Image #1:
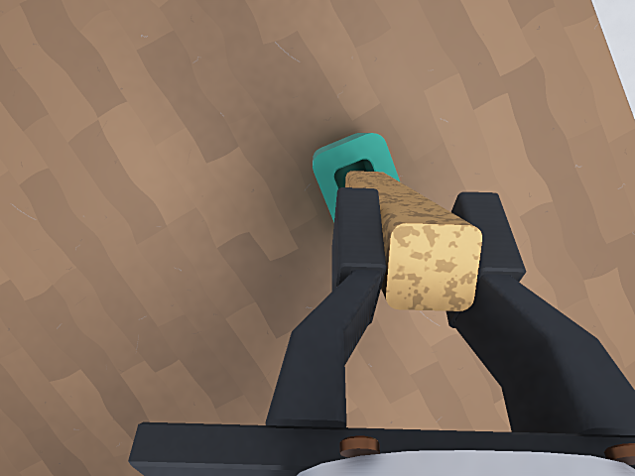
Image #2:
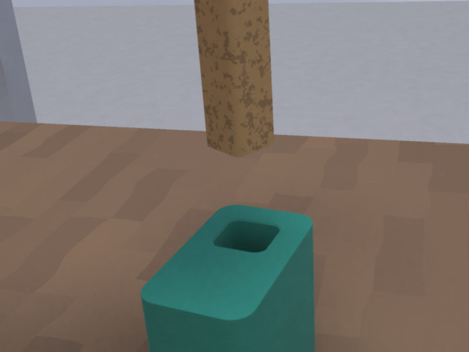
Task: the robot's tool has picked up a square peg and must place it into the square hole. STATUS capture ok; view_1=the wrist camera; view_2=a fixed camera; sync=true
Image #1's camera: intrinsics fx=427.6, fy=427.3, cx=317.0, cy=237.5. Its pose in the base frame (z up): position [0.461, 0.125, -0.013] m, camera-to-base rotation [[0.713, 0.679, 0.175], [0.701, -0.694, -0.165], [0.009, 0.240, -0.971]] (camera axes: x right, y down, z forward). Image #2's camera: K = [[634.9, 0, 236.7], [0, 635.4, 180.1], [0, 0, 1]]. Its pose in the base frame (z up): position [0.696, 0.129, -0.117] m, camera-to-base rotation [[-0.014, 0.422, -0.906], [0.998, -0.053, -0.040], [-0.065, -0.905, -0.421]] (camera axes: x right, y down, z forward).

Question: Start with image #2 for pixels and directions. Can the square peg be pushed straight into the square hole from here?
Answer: No. Roll the square peg 24° counterclockwise, as seen from its tail end. Then push it straight in.
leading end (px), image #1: (365, 192)
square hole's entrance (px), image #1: (357, 182)
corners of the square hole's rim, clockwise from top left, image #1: (331, 171), (369, 156), (383, 193), (346, 208)
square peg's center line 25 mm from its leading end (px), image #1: (374, 201)
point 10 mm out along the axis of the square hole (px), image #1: (359, 185)
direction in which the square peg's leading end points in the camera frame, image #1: [-0.02, -0.25, 0.97]
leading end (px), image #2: (240, 143)
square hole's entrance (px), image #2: (246, 234)
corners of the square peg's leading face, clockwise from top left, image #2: (203, 144), (242, 130), (277, 142), (238, 158)
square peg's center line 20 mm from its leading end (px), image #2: (236, 86)
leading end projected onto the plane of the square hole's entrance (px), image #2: (246, 234)
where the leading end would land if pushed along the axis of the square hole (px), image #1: (357, 182)
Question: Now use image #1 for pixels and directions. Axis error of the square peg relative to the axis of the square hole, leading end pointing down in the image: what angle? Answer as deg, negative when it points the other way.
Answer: -1
